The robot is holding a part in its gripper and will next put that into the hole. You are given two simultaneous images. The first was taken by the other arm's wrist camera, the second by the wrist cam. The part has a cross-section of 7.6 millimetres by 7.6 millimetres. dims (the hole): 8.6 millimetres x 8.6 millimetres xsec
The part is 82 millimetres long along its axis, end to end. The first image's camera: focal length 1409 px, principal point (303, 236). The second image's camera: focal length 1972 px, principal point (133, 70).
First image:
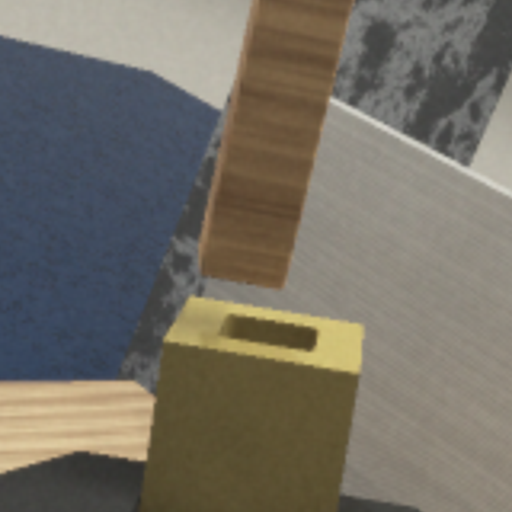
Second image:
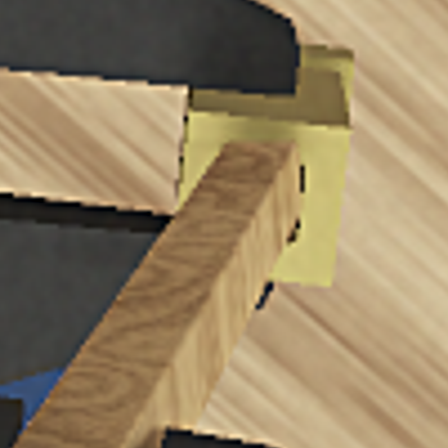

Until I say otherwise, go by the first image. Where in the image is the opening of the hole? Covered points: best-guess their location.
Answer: (269, 332)

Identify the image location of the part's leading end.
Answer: (240, 267)

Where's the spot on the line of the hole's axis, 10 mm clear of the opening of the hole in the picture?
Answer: (286, 224)

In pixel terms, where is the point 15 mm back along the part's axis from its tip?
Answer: (276, 108)

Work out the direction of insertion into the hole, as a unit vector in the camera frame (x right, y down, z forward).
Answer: [-0.15, 0.97, 0.19]

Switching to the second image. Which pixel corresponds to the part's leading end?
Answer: (263, 177)

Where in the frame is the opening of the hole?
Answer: (260, 199)

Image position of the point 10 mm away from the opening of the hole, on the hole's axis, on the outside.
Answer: (259, 221)

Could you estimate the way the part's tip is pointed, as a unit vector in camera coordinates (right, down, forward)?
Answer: [0.22, -0.22, 0.95]

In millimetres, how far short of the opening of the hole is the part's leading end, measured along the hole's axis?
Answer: 5.4 mm

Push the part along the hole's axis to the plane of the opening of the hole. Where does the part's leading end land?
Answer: (263, 166)

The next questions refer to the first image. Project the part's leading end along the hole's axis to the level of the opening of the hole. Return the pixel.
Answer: (231, 325)

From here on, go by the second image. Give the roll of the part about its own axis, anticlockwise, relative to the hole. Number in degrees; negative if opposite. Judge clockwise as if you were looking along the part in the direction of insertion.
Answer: +10

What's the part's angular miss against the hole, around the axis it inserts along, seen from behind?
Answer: 10 degrees counterclockwise

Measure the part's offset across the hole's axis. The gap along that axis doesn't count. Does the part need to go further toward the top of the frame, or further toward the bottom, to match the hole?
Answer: Further toward the bottom

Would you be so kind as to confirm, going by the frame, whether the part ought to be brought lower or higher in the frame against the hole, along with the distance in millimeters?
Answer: Lower, 3.4 mm

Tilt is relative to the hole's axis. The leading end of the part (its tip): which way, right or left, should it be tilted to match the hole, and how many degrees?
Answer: Left, 8°

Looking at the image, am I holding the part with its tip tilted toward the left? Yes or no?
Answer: No

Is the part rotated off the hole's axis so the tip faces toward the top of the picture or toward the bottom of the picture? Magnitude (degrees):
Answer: up, 4°

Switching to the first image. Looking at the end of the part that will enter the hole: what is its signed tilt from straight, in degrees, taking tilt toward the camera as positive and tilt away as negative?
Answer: -8°
